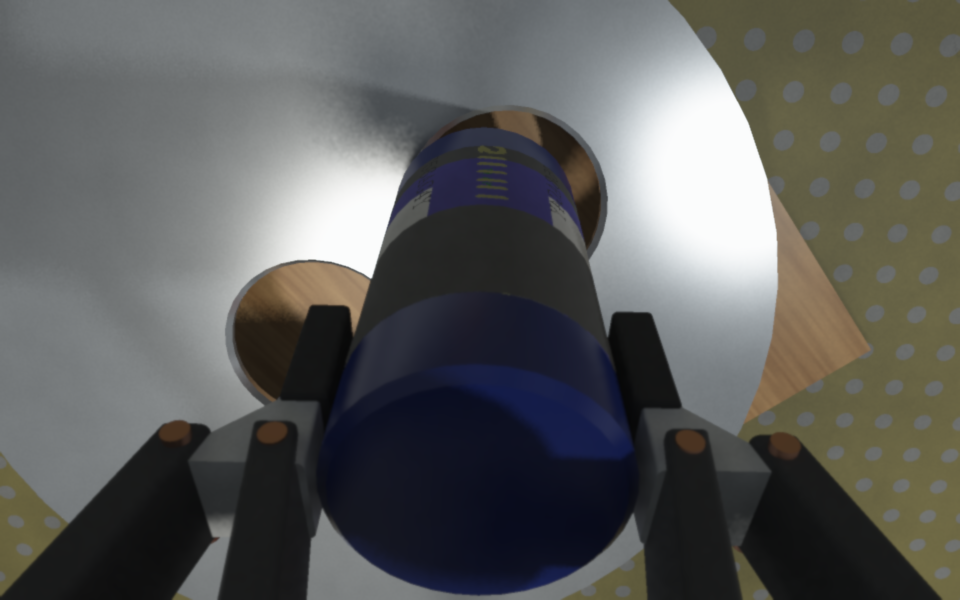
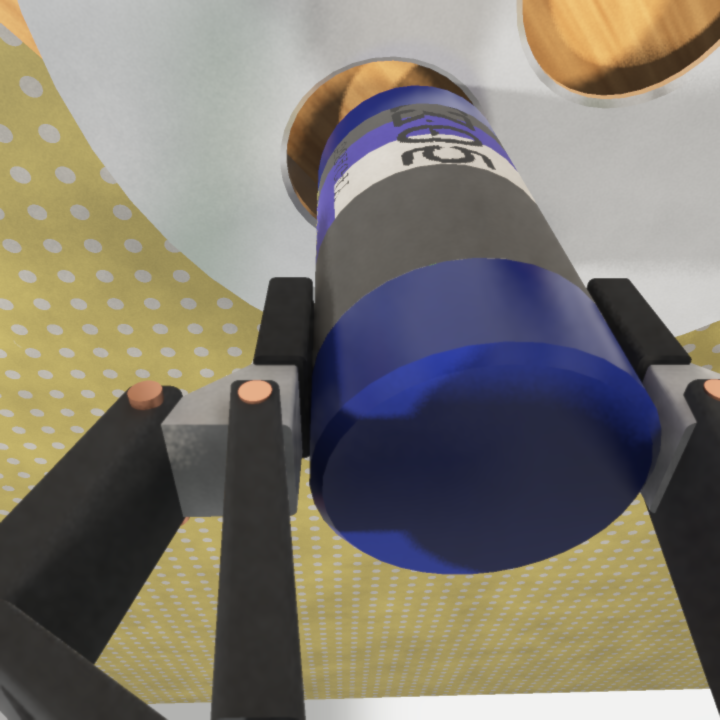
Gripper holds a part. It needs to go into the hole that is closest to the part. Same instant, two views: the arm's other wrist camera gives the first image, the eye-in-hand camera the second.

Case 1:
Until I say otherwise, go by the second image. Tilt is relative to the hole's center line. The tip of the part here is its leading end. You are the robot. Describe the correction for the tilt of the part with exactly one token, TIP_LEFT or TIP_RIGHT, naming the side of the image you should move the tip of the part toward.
TIP_RIGHT
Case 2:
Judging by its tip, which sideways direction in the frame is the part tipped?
Left
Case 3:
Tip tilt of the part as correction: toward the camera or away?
As correction, the tip should be tilted 8.4° toward the camera.
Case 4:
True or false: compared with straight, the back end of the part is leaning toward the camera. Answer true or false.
true
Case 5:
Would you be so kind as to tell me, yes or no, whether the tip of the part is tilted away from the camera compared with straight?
Yes
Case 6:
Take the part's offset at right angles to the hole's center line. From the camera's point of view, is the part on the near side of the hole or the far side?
The far side.
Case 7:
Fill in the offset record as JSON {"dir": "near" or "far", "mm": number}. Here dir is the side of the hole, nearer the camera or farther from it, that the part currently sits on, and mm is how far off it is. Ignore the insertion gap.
{"dir": "far", "mm": 1.9}
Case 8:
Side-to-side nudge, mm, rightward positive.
-6.2 mm
